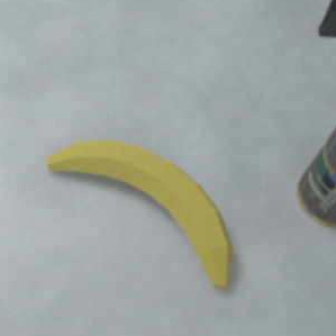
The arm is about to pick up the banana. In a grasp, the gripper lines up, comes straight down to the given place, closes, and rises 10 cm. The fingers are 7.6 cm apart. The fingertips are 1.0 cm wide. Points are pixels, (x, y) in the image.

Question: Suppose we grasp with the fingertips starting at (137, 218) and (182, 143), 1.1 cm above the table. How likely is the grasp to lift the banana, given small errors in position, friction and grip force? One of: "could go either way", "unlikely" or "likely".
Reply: likely
